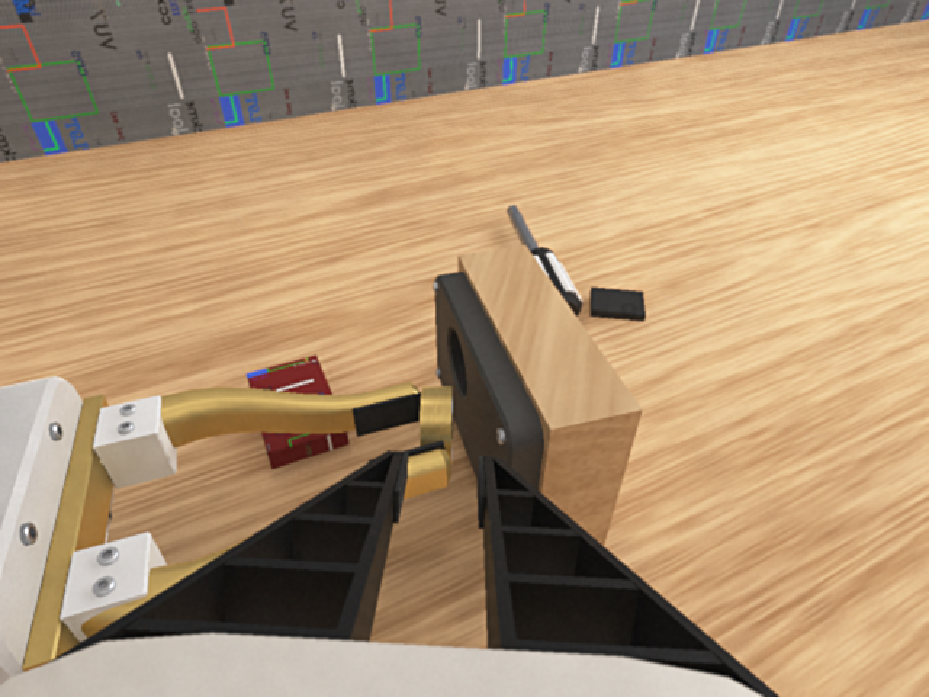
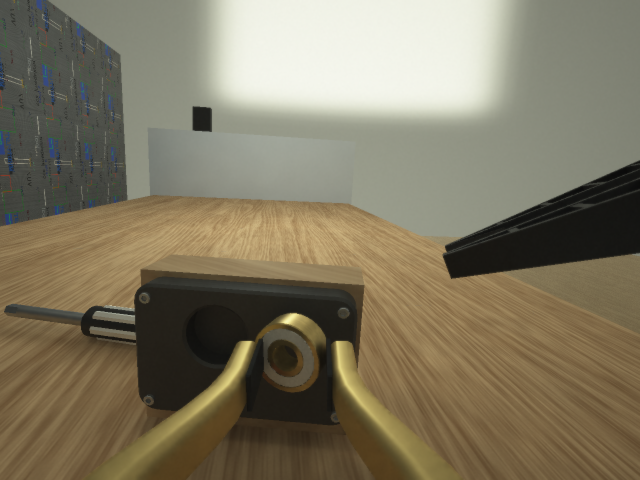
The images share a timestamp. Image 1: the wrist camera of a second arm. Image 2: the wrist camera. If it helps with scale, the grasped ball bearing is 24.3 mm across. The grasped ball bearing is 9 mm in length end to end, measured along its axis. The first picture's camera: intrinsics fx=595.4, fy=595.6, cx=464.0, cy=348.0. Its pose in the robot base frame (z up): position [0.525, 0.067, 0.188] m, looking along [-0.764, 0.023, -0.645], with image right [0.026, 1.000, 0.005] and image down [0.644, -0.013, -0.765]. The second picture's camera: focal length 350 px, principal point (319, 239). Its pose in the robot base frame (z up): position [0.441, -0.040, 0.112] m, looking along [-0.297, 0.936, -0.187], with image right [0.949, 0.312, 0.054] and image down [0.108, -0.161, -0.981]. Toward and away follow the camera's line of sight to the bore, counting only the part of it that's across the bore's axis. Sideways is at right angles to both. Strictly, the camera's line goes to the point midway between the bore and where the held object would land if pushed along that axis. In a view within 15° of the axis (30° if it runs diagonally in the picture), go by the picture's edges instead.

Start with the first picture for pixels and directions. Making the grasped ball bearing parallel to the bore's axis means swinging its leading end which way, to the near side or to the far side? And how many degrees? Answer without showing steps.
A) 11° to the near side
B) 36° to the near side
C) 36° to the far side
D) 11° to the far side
D
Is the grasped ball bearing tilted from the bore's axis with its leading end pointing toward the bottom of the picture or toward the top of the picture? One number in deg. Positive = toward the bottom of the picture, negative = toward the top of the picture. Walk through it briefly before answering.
Leading end at (452, 425)
10 mm back along its center line: (419, 425)
If it were straight, that would be at (420, 432)
The difference has a component of 6.5 px toward the top of the picture
At about 3.28 px/mm, that's 6.5 / 3.28 = 2.0 mm
Its back end leans asin(2.0 / 10) = 12° that way, so its leading end points toward the bottom of the picture
Answer: 12
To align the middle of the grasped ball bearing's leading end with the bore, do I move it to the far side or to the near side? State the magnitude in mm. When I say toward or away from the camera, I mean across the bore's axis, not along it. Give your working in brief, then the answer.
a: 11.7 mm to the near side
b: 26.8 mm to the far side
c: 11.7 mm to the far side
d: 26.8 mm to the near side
The first picture: leading end at (452, 425), bore at (456, 362)
The second picture: leading end at (296, 346), bore at (215, 337)
Let g be the gap along the axis, d the offset away from the first picture's camera, and s the offset downward in the first picture
s ≈ 20.2 mm
In the first picture it looks 5.0 mm out along the axis: 0.98 g + 0.2 d - 0.01 s = 5.0
In the second picture it looks -13.4 mm out along the axis: 0.54 g + 0.83 d + 0.15 s = -13.4
Solving: g = 10.8 mm, d = -26.8 mm
Answer: b
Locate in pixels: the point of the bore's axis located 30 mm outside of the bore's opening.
(373, 378)
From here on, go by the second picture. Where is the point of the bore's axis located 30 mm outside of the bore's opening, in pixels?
(180, 381)
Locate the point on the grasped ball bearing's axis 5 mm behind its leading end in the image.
(290, 352)
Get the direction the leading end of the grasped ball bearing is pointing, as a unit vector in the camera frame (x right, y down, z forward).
[0.34, -0.16, 0.93]
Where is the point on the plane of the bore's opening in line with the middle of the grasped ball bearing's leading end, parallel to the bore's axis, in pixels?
(299, 332)
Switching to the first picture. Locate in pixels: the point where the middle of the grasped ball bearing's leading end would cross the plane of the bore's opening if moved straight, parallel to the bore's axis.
(484, 418)
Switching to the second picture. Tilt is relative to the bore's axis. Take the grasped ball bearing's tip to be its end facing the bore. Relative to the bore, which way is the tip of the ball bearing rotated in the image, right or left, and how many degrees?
Right, 15 degrees
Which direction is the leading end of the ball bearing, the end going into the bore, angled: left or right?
right
